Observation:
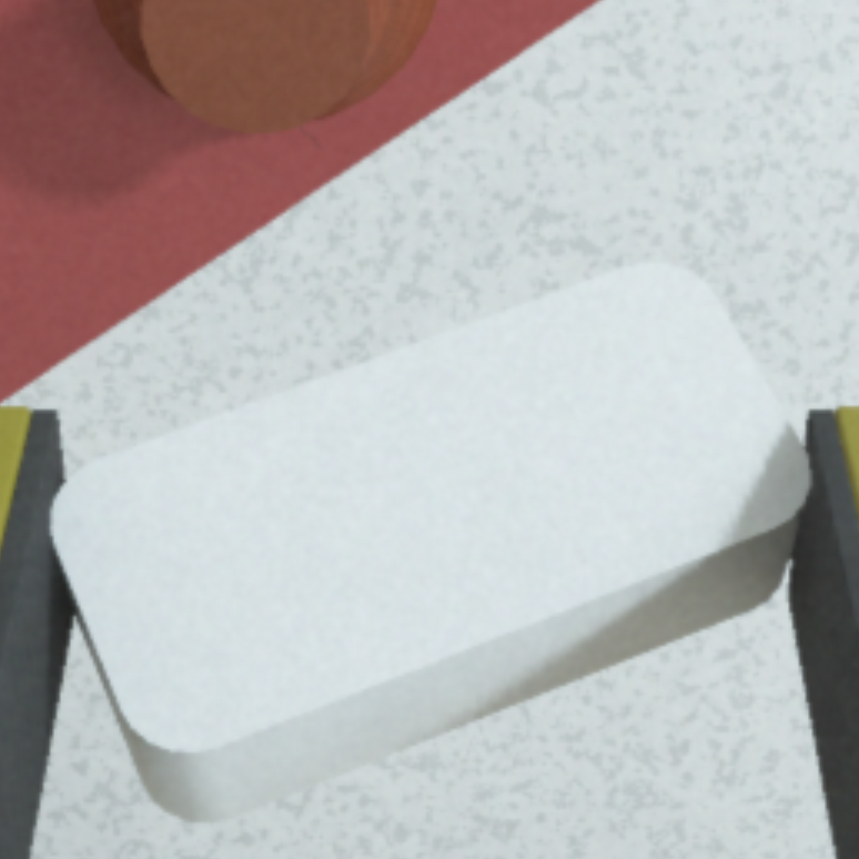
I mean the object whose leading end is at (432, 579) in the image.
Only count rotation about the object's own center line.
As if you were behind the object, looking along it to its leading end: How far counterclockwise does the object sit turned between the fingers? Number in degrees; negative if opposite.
23

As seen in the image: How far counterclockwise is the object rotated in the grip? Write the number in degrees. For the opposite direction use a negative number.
23

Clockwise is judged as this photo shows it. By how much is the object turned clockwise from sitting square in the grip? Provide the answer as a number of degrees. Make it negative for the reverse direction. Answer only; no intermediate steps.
-23

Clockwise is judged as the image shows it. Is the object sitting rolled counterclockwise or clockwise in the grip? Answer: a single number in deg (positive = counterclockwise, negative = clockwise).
23
